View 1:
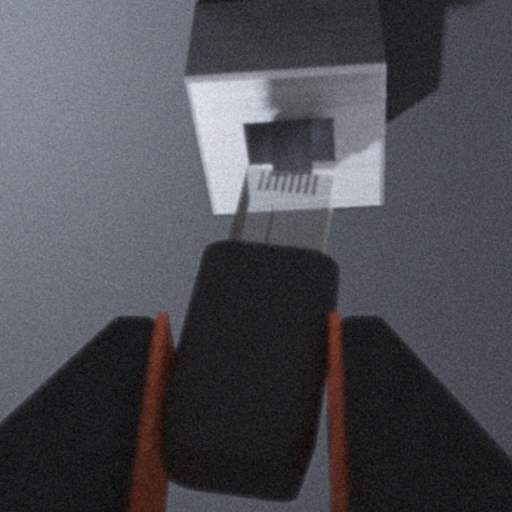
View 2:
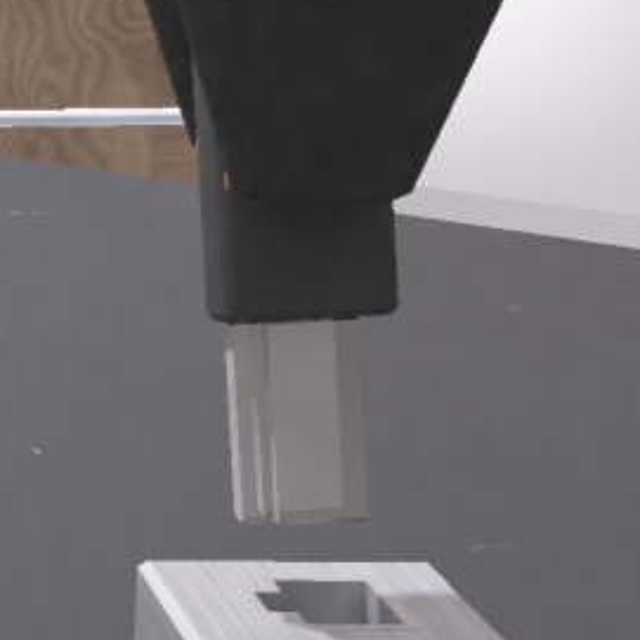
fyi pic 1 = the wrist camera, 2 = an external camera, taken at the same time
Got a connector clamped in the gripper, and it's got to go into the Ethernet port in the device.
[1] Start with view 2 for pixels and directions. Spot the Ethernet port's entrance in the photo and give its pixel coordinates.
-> [337, 602]
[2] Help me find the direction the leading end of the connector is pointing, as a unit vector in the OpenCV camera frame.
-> [0.06, 1.00, 0.07]
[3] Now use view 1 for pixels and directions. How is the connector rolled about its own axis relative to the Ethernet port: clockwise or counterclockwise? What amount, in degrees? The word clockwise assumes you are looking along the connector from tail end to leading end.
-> 4° clockwise
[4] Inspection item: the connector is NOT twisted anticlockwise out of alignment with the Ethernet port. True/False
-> True
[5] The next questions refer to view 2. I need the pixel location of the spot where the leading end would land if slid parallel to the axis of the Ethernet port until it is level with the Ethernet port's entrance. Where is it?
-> [306, 602]
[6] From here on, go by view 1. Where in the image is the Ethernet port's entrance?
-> [289, 142]
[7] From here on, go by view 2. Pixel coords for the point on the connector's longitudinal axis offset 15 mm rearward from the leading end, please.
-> [301, 316]
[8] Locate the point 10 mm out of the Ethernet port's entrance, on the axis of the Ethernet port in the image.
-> [345, 473]
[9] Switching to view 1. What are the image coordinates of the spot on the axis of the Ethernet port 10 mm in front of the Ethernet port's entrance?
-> [289, 190]
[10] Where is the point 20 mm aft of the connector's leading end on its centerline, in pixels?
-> [265, 307]
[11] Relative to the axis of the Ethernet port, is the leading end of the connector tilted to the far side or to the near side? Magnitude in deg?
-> 5° to the near side
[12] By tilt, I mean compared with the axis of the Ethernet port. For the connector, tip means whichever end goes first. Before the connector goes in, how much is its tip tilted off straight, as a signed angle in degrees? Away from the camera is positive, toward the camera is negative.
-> -5°
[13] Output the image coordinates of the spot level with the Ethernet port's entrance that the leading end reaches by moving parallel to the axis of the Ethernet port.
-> [291, 155]
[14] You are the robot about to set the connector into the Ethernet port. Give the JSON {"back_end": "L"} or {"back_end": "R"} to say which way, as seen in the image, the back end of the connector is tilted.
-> {"back_end": "L"}
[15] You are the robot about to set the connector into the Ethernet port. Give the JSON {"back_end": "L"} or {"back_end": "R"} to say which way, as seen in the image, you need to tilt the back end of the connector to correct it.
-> {"back_end": "R"}
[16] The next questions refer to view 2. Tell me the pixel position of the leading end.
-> [312, 516]
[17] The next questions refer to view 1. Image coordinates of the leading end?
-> [291, 187]
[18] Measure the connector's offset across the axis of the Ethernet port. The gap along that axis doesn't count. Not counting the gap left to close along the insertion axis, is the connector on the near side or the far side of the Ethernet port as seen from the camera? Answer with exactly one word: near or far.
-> far
